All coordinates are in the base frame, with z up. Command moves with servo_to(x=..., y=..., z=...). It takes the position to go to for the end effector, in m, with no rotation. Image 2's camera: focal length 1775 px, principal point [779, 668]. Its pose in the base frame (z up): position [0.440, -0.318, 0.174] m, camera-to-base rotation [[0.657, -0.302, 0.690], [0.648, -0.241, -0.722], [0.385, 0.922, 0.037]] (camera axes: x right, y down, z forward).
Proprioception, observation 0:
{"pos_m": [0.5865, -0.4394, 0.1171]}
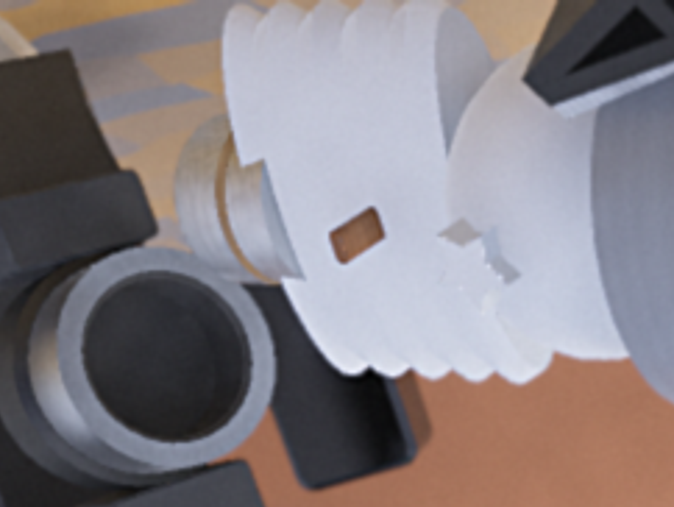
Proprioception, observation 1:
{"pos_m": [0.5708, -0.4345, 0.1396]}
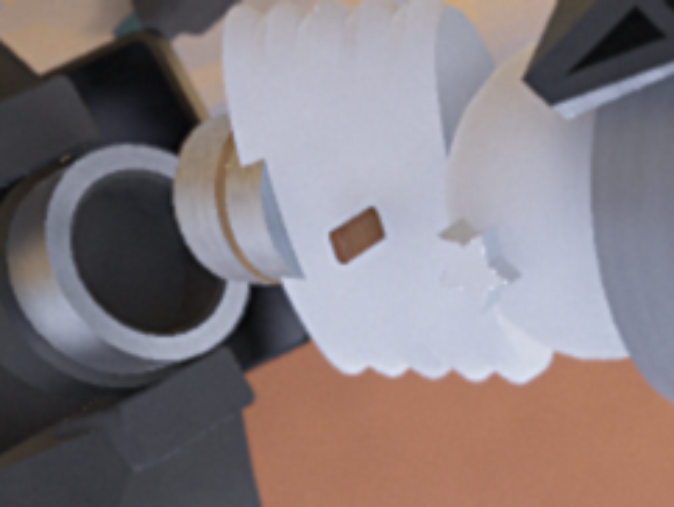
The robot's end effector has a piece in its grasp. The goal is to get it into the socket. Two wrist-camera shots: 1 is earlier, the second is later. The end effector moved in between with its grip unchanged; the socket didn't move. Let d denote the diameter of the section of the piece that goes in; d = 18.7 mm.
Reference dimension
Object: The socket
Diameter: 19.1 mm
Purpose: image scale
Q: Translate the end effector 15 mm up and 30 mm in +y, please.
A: servo_to(x=0.5708, y=-0.4045, z=0.1546)
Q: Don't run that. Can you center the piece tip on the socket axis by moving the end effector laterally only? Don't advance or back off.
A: servo_to(x=0.5719, y=-0.4348, z=0.1411)
